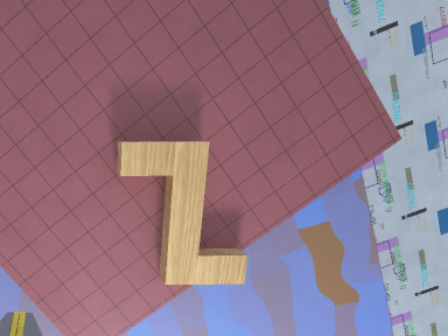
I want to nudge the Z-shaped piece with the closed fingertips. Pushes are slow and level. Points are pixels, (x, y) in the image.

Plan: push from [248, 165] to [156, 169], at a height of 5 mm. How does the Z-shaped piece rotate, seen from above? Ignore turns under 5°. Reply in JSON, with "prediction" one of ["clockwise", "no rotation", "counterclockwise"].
{"prediction": "counterclockwise"}
